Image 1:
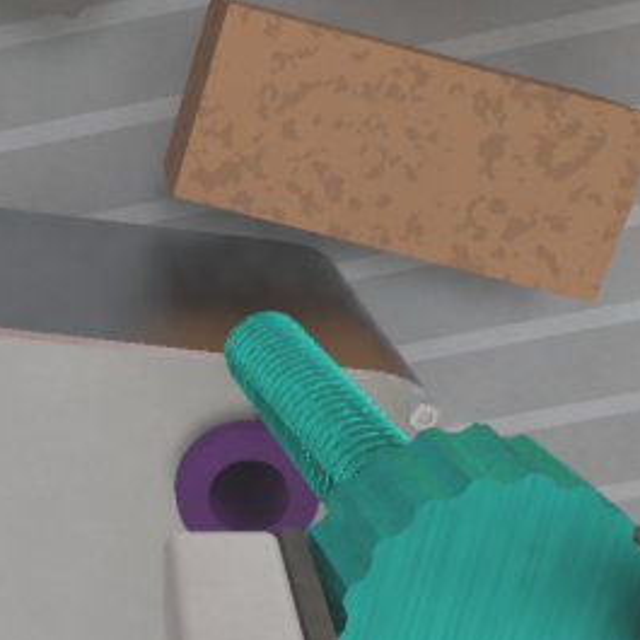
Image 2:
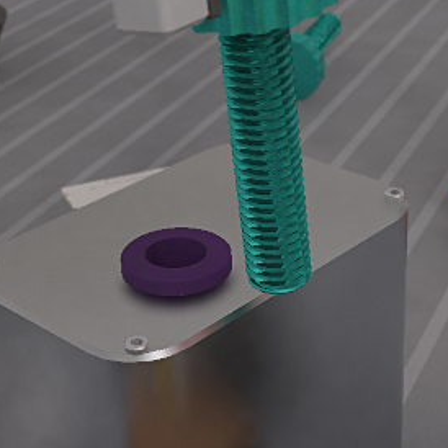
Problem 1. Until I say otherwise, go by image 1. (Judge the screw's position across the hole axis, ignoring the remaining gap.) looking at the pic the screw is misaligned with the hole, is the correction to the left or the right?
to the left

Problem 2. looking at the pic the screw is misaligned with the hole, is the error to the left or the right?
to the right

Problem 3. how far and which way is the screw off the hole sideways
9.0 mm right

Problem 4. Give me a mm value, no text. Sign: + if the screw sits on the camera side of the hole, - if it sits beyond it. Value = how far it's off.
22.9

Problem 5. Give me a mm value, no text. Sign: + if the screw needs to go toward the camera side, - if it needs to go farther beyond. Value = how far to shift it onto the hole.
-22.9

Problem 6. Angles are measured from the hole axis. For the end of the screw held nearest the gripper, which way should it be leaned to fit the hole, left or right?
left

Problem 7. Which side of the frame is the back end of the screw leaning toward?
Right
